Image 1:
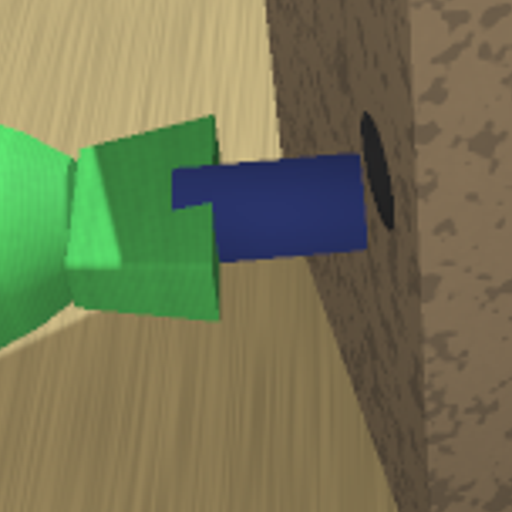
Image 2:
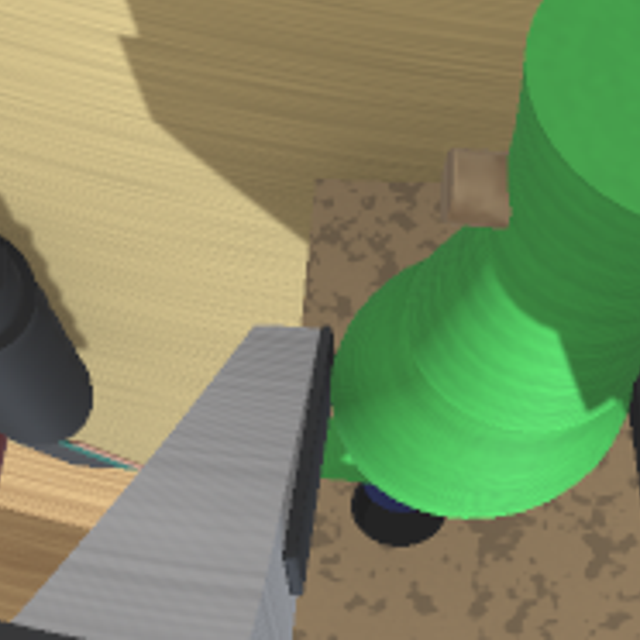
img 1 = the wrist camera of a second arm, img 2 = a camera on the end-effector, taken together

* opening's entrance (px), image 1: (377, 171)
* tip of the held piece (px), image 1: (363, 201)
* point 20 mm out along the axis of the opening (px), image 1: (115, 227)
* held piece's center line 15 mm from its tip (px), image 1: (168, 218)
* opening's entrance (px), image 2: (399, 505)
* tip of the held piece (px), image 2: (400, 479)
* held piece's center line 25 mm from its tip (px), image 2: (447, 424)
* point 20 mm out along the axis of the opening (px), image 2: (386, 467)
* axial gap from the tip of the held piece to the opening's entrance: 1.2 mm
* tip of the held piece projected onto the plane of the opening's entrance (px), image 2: (401, 481)
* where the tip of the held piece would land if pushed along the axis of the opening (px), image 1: (378, 197)

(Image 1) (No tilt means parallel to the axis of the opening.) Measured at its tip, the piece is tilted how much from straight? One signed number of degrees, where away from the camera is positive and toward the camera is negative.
-9.1°

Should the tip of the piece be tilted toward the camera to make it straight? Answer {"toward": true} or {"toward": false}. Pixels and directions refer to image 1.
{"toward": false}

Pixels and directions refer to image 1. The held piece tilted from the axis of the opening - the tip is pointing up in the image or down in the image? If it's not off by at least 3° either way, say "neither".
down

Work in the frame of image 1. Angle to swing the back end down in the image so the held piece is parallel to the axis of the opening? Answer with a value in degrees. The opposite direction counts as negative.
7.4

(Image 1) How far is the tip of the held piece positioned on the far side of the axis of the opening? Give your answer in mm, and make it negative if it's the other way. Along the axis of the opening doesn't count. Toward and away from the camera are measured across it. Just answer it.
1.9

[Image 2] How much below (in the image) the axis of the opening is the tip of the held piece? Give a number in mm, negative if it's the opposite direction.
-2.8

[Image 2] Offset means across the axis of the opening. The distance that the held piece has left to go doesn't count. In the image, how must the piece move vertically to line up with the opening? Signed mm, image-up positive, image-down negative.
-2.8 mm
